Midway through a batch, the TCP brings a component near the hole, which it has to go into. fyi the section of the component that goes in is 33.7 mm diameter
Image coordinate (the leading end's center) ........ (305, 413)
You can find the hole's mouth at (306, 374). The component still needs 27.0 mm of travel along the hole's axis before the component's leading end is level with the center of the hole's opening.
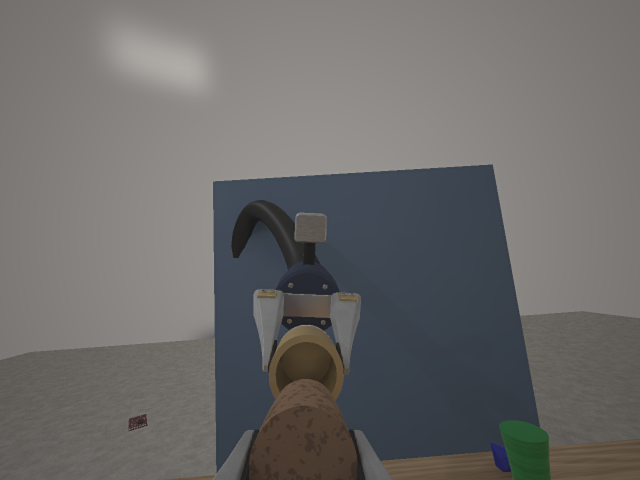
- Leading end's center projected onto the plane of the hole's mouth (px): (305, 392)
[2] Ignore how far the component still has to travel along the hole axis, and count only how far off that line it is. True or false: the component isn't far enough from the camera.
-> False
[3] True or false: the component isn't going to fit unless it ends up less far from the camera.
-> True
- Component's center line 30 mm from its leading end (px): (303, 451)
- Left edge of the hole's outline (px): (275, 375)
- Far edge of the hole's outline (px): (306, 408)
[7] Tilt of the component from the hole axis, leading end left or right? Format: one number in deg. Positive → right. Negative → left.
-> 1
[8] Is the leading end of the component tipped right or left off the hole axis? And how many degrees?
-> Right, 1°
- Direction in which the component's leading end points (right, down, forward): [-0.01, 0.19, 0.98]
